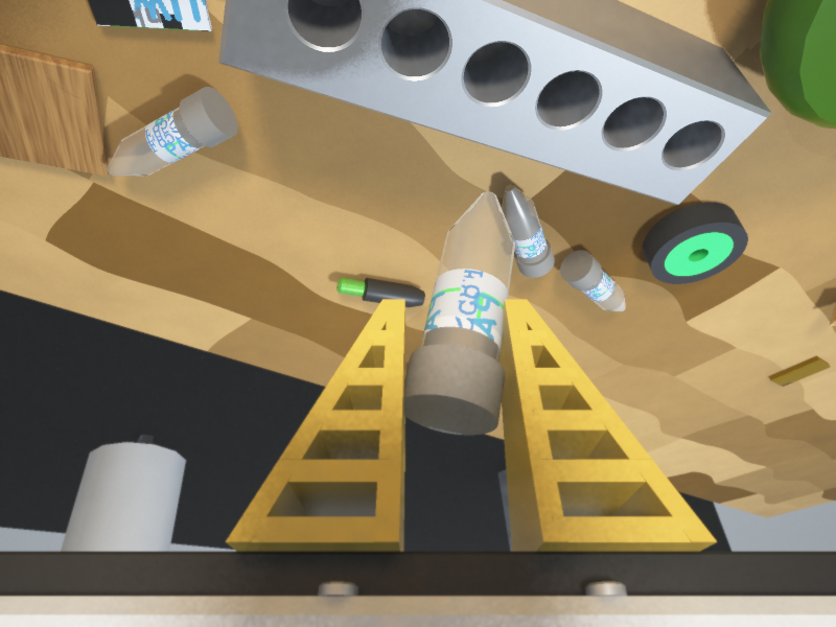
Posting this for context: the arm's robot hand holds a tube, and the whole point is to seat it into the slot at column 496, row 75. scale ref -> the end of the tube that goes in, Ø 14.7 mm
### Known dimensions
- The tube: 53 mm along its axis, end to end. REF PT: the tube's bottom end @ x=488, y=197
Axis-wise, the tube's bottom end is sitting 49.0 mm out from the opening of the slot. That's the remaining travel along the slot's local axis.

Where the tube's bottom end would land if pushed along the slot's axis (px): x=463, y=76
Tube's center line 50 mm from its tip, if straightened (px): x=530, y=397
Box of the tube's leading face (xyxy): [480, 191, 496, 203]
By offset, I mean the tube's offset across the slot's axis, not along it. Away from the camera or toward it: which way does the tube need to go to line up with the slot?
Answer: away
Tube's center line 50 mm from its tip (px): x=450, y=402
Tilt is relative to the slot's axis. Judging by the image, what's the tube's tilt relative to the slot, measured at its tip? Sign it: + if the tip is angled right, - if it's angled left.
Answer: 16°
